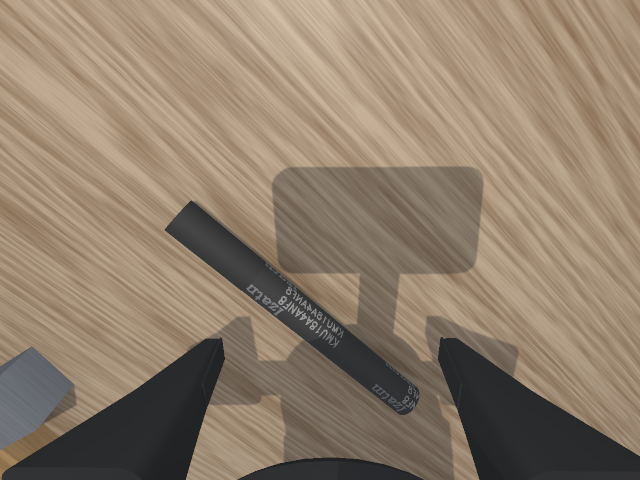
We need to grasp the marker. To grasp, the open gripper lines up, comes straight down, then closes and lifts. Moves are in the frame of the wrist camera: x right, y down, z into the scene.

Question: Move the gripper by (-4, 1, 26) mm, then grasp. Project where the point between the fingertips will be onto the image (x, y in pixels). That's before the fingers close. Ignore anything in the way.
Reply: (318, 334)

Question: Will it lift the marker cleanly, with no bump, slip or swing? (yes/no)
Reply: no

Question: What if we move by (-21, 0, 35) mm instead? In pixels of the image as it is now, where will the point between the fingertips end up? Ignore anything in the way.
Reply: (283, 327)
